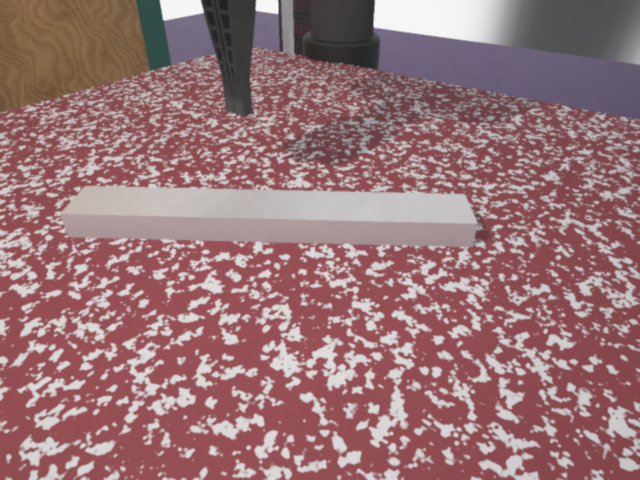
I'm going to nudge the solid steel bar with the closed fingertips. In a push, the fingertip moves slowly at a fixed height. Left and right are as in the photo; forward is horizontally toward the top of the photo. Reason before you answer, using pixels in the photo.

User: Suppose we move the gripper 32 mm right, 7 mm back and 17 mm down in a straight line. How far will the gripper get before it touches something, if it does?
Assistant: Path of the gripper's tip: [239, 112] to [295, 146]
Height above the table: 44 mm to 27 mm
Nothing is in the way.
Answer: All the way
